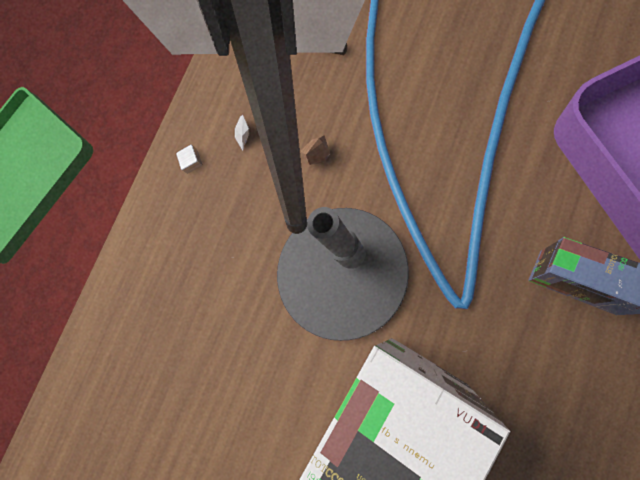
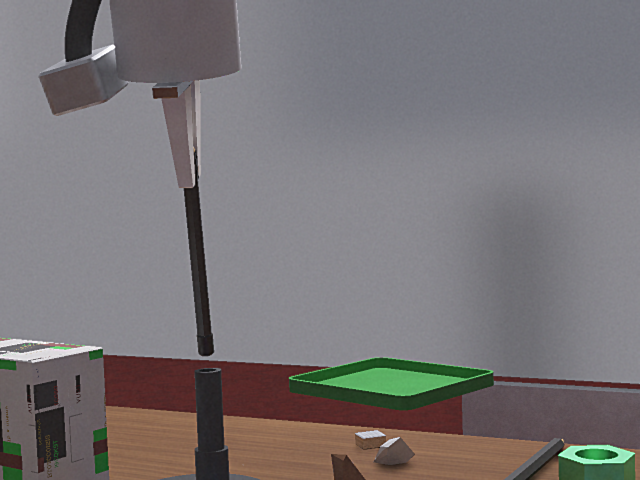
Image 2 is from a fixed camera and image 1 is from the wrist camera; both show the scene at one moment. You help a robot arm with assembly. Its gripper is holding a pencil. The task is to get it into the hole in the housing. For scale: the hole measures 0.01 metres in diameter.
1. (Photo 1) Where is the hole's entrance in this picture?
(322, 222)

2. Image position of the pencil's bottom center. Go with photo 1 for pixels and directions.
(297, 224)

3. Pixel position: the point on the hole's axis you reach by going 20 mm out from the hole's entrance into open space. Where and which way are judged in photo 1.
(310, 209)

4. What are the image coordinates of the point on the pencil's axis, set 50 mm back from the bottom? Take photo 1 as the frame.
(287, 177)

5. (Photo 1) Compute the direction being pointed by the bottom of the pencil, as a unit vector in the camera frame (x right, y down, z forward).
[0.00, 0.23, 0.97]

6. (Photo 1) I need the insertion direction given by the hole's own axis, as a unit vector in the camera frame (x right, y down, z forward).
[0.26, 0.22, 0.94]

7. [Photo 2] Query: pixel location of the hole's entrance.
(207, 370)

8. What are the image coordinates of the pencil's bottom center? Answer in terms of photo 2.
(206, 353)

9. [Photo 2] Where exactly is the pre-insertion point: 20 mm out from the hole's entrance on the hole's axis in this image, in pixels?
(206, 335)

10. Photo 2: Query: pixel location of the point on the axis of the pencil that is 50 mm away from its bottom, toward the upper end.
(199, 273)

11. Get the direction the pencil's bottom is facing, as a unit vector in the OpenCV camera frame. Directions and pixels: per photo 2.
[0.05, 0.94, 0.32]

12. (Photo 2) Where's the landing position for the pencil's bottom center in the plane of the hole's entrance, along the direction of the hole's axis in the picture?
(207, 367)

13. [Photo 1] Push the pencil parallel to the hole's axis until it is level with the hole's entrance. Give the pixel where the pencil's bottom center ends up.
(302, 229)

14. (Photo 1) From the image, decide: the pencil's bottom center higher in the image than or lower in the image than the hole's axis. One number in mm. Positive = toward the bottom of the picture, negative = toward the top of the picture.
2

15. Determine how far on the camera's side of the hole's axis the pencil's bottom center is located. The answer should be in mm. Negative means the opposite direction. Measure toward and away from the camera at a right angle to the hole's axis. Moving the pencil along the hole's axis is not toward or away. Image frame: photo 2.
-10

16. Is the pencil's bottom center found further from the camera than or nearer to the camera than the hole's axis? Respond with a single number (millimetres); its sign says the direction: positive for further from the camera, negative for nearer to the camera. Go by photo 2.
10
